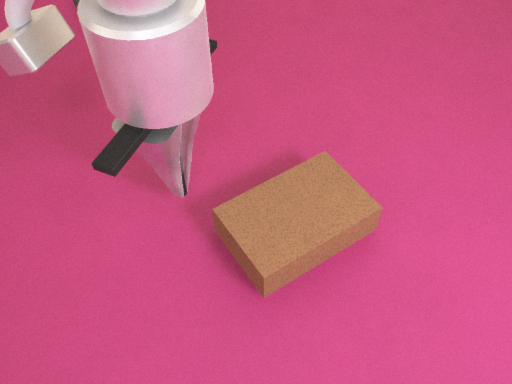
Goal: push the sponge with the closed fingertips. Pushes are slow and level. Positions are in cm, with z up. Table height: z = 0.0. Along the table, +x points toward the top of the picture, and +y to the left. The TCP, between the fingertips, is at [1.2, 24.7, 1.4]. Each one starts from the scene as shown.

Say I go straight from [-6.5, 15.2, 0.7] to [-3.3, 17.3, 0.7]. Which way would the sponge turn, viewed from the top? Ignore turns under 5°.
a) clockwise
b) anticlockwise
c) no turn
a

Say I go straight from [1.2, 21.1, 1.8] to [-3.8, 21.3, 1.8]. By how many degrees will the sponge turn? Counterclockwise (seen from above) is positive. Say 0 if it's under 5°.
24

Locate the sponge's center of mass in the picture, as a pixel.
[296, 219]

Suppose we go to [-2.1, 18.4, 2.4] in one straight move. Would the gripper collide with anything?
Yes.

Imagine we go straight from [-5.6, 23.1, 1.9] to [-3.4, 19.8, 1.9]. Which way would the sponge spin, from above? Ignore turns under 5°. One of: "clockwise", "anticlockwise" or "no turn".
no turn

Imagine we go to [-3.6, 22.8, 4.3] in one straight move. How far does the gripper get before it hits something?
All the way

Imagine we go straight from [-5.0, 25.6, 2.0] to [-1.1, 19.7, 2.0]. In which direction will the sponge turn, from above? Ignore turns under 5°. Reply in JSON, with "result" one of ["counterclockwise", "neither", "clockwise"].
{"result": "clockwise"}

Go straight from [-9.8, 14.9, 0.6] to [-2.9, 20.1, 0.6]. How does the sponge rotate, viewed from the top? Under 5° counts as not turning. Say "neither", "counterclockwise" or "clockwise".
clockwise

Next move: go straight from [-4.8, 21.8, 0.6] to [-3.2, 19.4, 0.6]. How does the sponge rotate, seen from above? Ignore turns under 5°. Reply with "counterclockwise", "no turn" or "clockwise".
no turn

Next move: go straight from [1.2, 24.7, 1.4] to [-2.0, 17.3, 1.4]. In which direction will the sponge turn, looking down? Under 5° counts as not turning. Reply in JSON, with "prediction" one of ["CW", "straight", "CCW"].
{"prediction": "CCW"}

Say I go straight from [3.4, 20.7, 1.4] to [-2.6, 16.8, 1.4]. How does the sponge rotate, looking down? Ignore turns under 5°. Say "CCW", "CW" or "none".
CCW

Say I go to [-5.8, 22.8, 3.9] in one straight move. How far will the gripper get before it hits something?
All the way

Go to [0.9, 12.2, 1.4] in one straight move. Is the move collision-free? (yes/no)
no

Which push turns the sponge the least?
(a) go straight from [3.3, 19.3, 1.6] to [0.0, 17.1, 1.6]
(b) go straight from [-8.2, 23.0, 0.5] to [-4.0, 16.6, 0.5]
(a)
